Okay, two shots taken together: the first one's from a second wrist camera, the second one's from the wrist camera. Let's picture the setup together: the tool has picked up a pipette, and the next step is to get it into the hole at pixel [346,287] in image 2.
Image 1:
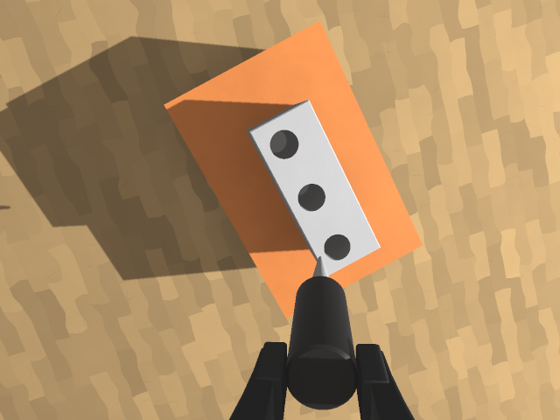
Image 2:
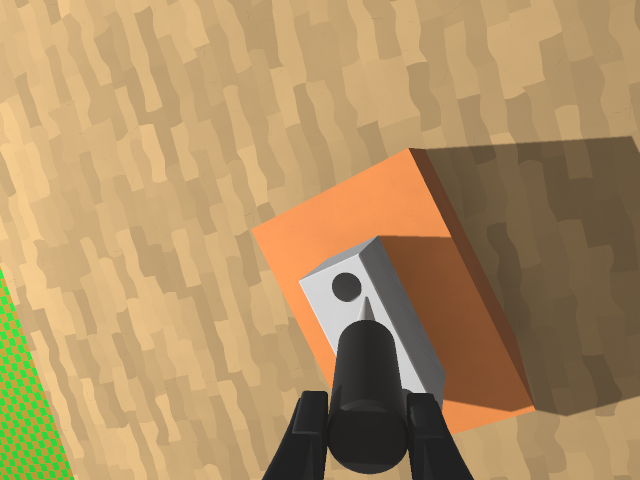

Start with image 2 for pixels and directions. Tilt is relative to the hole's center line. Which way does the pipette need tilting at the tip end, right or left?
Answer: Right
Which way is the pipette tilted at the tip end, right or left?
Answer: Left
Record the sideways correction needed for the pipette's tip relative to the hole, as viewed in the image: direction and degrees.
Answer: Right, 11°
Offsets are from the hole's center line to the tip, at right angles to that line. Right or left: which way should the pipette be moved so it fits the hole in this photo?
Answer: left
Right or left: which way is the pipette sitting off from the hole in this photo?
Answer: right
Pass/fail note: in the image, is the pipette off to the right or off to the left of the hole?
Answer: Off to the right
